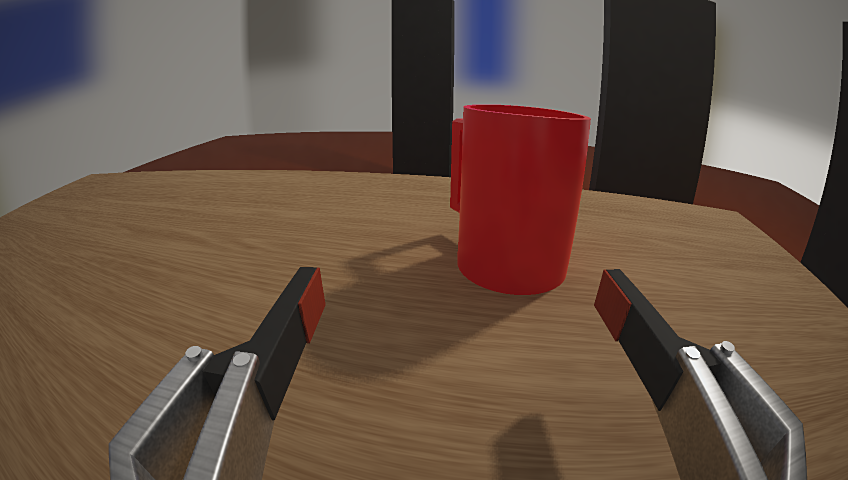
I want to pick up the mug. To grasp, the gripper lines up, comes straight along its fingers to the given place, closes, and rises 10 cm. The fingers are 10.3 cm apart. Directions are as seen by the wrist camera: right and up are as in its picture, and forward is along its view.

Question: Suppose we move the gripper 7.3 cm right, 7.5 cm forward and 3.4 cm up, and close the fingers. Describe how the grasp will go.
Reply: A finger hits the mug on the way in.
